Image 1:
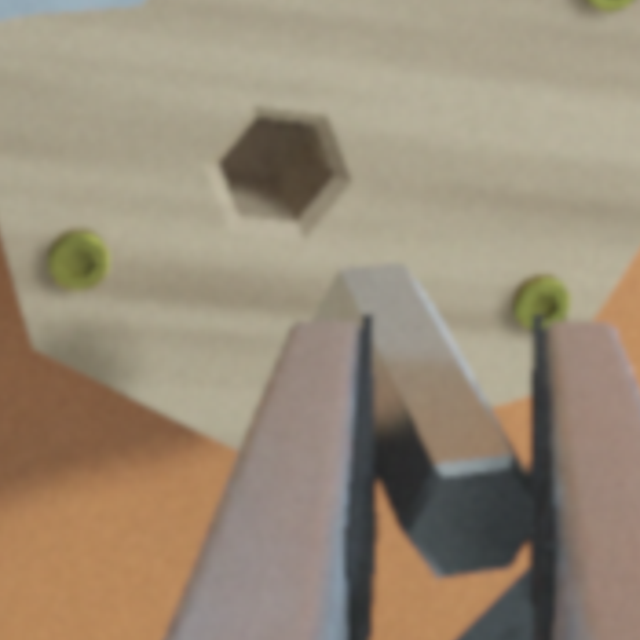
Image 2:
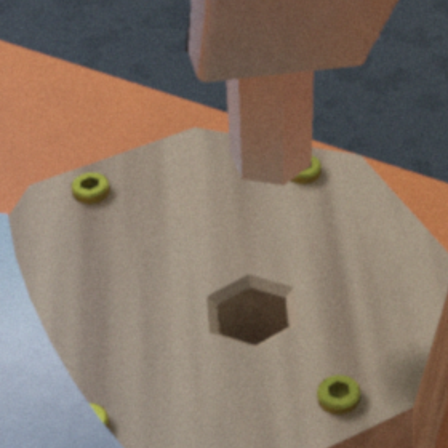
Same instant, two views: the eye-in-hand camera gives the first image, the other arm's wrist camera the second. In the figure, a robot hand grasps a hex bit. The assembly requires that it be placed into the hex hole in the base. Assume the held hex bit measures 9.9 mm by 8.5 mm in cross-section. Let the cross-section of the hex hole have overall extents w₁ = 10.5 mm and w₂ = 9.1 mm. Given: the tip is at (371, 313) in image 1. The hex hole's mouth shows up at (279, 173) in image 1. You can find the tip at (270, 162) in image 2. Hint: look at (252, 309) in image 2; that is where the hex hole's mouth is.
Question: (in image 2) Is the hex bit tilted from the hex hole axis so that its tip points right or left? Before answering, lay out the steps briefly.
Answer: Tip at (270, 162)
10 mm back along its center line: (269, 95)
If it were straight, that would be at (264, 94)
The difference has a component of 4.7 px right
At about 8.89 px/mm, that's 4.7 / 8.89 = 0.5 mm
Its rear end leans asin(0.5 / 10) = 3° that way, so its tip points left
Answer: Left
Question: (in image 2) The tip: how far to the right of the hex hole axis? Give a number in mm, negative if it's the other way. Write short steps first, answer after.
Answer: Tip at (270, 162), hex hole at (252, 309)
Gap along the axis ≈ 21.4 mm
Pushed straight in, it lands at (281, 286)
Its miss has a component of 31.1 px right
Scale that way ≈ 7.69 px/mm
Offset = 31.1 / 7.69 = 4.0 mm
Answer: 4.0
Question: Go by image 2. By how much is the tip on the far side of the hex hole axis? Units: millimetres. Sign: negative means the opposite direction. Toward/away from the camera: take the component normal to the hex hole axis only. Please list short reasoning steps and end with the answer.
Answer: Image 2: tip at (270, 162), hex hole at (252, 309)
Image 1: tip at (371, 313), hex hole at (279, 173)
Let g be the gap along the axis, d the offset away from image 2's camera, and s the offset to the right in image 2
s ≈ 4.0 mm
In image 2 it looks 17.3 mm out along the axis: 0.68 g + 0.73 d - 0.01 s = 17.3
In image 1 it looks 0.0 mm across the axis (right is positive): 0.74 d - 0.67 s = 0.0
Solving: g = 21.6 mm, d = 3.6 mm
Answer: 3.6
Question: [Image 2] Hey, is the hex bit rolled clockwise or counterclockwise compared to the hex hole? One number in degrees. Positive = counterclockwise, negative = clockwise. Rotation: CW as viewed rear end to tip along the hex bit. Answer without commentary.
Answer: 13
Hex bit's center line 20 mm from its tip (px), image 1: (431, 432)
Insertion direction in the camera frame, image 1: [-0.28, -0.24, 0.93]
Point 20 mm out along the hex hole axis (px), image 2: (239, 194)
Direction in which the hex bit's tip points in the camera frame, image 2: [-0.08, 0.66, 0.75]
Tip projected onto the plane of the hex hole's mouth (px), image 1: (311, 222)
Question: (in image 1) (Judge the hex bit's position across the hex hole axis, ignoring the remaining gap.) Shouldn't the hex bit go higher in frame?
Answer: Yes
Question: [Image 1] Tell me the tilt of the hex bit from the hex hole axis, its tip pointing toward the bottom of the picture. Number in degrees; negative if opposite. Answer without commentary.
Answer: -3
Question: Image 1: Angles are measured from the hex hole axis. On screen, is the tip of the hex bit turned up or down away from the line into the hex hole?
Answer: up
